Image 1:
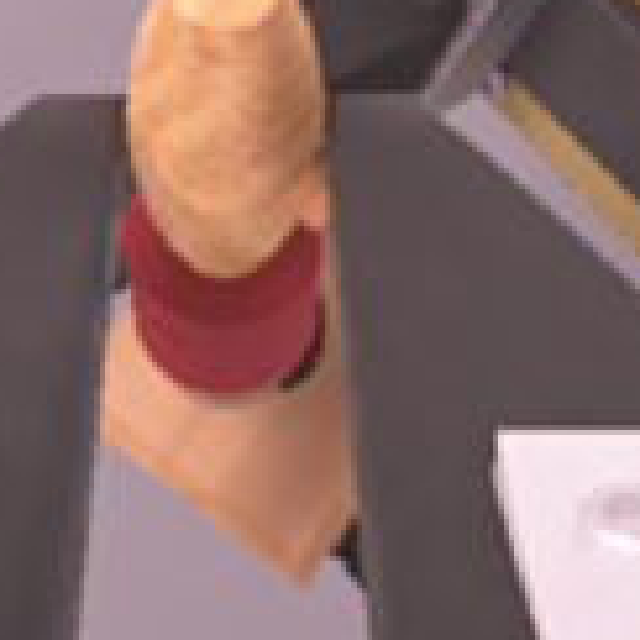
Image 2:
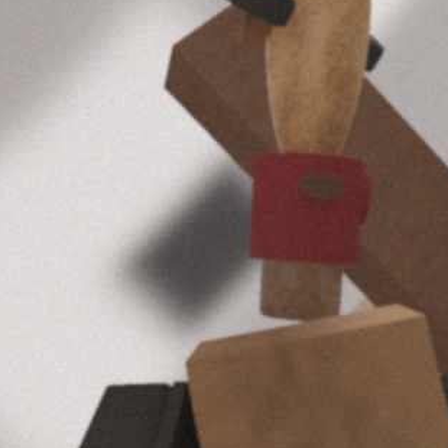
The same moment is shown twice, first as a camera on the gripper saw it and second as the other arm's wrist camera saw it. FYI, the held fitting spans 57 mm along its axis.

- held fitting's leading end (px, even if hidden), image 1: (225,346)
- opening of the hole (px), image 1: (259,324)
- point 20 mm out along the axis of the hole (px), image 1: (263,312)
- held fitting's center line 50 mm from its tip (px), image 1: (224,40)
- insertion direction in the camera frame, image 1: [0.00, 0.27, 0.96]
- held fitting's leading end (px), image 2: (298,316)
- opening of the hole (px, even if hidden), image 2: (299,335)
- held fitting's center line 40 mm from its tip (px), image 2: (318,16)
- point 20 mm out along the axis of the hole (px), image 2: (269,196)
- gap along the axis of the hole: 3.0 mm
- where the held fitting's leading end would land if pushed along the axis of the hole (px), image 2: (303,336)
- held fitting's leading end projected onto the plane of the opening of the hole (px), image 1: (225,347)
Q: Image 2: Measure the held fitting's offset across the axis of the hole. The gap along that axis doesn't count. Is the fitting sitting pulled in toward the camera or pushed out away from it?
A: Pushed out away from the camera, 3.6 mm.
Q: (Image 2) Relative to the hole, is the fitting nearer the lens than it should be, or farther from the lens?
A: Farther
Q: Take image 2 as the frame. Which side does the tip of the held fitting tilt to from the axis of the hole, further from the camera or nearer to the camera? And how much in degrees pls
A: further, 14°
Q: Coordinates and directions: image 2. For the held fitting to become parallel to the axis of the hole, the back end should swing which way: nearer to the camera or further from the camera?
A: further
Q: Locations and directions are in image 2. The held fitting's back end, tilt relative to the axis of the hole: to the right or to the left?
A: right
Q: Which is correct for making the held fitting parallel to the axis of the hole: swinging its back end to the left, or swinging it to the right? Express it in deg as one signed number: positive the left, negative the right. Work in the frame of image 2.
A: 16
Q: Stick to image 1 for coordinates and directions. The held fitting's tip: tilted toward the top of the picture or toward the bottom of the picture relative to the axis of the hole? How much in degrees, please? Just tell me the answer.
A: down, 21°
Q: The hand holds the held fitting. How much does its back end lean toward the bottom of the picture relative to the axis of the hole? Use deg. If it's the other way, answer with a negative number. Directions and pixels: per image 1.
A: -21
